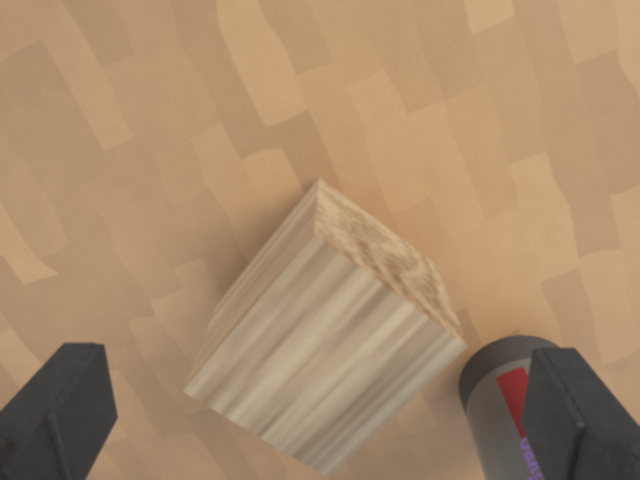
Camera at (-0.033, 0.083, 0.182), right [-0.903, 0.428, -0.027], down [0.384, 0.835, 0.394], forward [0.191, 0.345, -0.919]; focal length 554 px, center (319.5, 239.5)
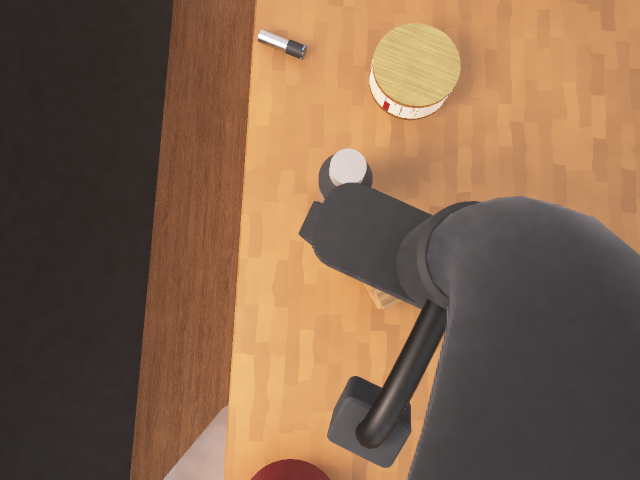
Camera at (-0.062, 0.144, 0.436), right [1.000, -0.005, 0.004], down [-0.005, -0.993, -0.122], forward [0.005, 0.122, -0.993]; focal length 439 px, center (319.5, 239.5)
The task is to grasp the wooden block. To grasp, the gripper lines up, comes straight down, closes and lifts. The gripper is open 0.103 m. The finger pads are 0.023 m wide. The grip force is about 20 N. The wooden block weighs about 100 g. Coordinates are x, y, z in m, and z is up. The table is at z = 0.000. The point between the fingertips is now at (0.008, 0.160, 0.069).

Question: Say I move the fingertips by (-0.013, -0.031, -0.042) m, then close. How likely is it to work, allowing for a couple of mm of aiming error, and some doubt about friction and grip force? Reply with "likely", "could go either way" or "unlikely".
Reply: unlikely
